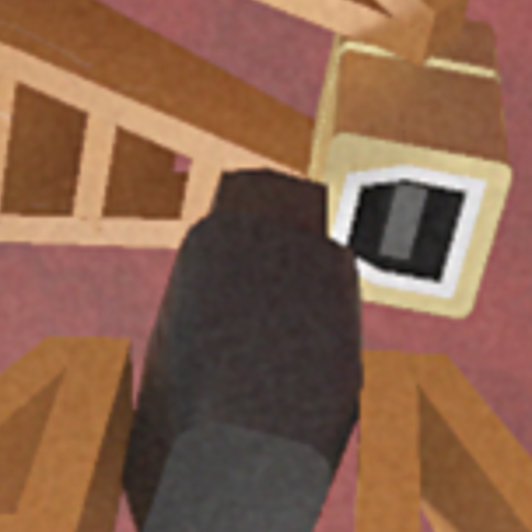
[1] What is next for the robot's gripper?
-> Tilt the gripped plug's tail end 2 degrees left and 5 degrees to the far side, pivoting on its tip. Roll it 6 degrees counterclockwise, as seen from its tail end. Move the gripped plug 10.2 mm right and 3.8 mm to the far side. Then slide it straight in.
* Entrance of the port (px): x=403, y=227
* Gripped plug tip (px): x=260, y=217
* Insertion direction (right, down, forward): [0.03, -0.43, 0.90]
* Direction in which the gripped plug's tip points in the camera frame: [-0.01, -0.35, 0.94]
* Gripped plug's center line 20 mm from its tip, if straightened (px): x=231, y=413
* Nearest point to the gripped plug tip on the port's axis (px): x=403, y=272
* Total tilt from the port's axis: 5 degrees
